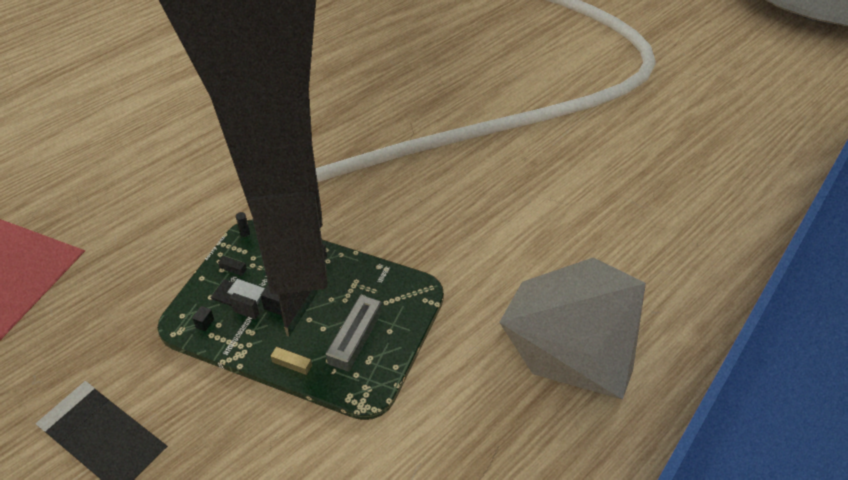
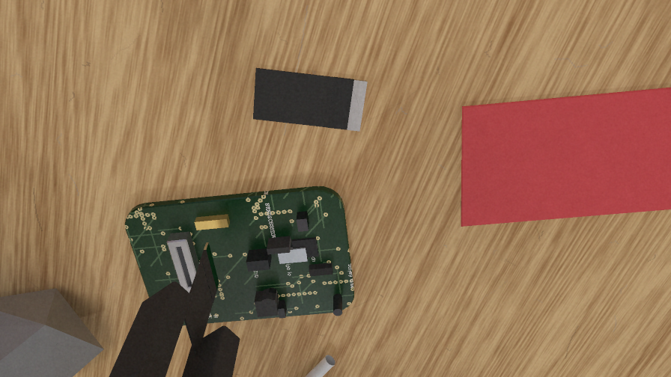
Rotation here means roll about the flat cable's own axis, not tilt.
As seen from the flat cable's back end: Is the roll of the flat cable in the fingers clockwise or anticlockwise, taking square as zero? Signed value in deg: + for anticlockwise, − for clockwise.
-30.8
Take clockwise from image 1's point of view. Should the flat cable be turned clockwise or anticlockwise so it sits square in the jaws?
anticlockwise
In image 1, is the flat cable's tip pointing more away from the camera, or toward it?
away
